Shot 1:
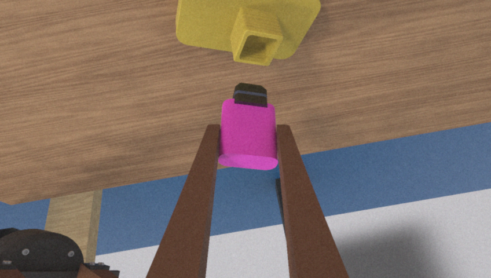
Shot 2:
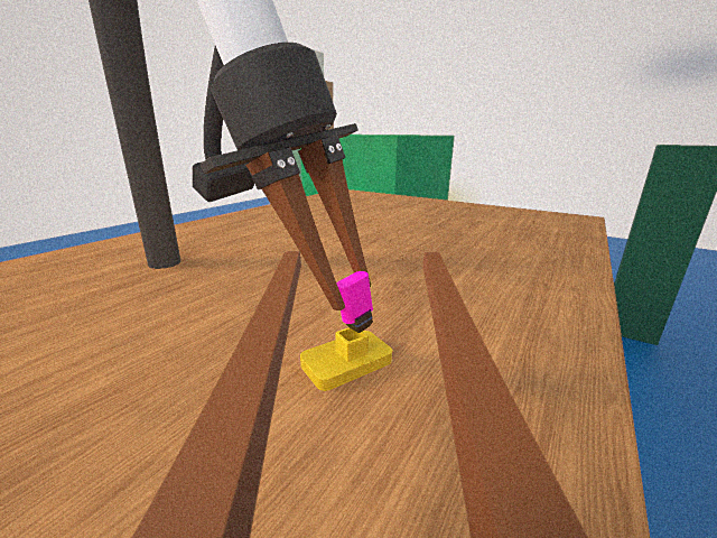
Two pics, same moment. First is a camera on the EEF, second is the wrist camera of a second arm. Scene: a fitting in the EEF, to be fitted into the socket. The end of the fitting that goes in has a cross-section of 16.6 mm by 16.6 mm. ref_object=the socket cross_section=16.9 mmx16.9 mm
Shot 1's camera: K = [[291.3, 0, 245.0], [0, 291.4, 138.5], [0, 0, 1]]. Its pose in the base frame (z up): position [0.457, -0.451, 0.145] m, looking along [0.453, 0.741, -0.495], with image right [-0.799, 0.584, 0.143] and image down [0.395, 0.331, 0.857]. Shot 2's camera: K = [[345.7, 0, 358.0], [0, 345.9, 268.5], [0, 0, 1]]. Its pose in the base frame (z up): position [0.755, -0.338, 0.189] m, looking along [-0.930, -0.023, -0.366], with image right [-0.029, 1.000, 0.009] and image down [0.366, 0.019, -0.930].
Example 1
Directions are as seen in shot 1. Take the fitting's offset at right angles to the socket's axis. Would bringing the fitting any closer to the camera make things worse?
No
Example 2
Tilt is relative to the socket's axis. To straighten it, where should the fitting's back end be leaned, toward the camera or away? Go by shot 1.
It should be leaned away from the camera.
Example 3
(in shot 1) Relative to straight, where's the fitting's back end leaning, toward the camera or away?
It's leaning toward the camera.
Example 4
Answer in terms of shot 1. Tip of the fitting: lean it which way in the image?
Left
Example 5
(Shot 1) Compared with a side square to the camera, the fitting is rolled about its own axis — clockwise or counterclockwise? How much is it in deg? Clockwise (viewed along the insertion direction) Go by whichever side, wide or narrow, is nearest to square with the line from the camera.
Clockwise, 11°
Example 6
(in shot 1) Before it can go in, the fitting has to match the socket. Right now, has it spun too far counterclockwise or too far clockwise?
counterclockwise
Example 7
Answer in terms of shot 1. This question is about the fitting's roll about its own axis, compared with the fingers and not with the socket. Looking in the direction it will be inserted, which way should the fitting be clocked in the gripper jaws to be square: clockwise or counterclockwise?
Counterclockwise
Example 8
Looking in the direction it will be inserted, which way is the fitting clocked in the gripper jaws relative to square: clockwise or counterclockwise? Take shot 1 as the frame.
Clockwise
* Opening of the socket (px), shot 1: (258, 49)
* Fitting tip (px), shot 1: (248, 92)
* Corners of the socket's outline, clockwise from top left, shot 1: (248, 34), (279, 39), (266, 63), (238, 59)
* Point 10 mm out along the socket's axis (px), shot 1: (261, 63)
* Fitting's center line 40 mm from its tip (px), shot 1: (248, 156)
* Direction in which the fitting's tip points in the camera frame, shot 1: [0.01, -0.83, 0.56]
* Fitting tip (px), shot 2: (359, 326)
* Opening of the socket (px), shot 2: (351, 334)
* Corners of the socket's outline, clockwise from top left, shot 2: (338, 332), (354, 326), (365, 335), (348, 341)
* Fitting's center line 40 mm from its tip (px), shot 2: (352, 282)
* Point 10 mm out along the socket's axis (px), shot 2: (351, 323)
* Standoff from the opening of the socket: 0.0162 m
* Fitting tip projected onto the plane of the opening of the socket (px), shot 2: (359, 343)
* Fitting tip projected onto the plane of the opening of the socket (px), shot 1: (244, 70)
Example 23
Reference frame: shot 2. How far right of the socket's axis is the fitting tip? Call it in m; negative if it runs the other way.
0.0065
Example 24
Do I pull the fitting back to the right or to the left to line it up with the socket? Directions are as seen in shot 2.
left
